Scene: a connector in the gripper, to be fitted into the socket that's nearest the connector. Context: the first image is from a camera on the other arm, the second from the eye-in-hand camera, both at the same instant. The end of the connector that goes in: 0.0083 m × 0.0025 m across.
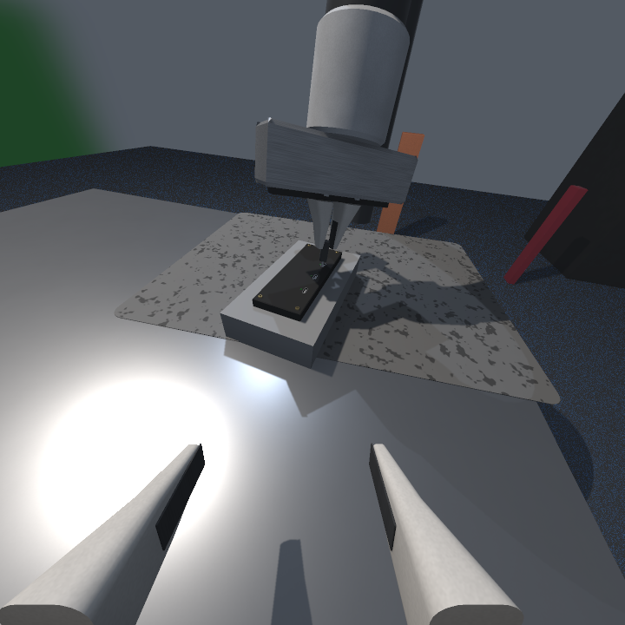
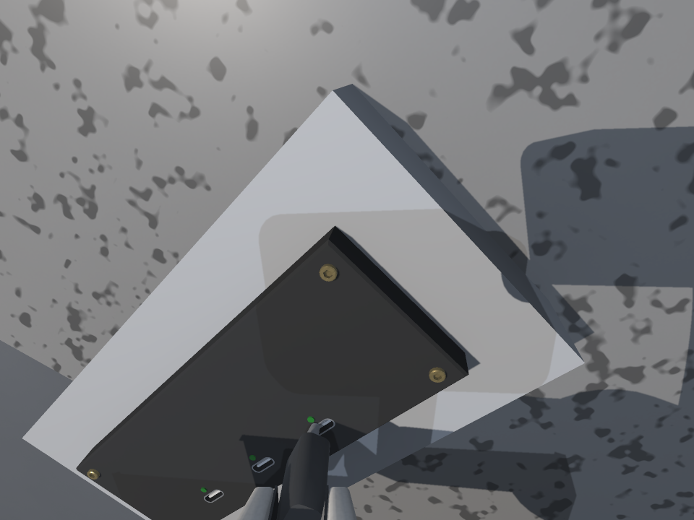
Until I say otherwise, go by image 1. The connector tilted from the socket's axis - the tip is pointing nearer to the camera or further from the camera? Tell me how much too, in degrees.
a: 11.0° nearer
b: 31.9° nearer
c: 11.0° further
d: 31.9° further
a
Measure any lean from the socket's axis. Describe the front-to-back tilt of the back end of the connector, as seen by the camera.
Leaning away from the camera
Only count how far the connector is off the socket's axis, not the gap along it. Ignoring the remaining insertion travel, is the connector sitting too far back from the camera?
No.
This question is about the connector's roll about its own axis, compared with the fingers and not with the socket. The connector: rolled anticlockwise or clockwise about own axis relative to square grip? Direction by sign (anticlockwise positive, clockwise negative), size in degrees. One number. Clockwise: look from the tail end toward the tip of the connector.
-25.9
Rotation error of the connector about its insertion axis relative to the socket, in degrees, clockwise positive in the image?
-19.5
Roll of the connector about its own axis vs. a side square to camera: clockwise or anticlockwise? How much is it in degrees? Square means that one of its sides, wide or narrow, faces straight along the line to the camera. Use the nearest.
Hard to tell from this view: probably between 45.0° clockwise and 18.0° anticlockwise. I'd look again from closer, or from another side.
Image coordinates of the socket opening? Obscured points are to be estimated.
[323, 265]
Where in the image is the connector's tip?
[321, 265]
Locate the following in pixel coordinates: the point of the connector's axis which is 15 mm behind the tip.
[324, 253]
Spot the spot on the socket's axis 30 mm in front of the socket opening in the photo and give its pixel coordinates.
[326, 240]
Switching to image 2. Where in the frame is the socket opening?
[321, 427]
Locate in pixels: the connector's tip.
[311, 433]
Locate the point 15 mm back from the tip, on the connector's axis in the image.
[305, 476]
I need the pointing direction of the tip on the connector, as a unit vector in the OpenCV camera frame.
[0.01, -0.30, 0.95]
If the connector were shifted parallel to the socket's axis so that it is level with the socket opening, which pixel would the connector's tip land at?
[311, 431]
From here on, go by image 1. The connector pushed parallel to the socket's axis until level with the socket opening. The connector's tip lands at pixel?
[321, 266]
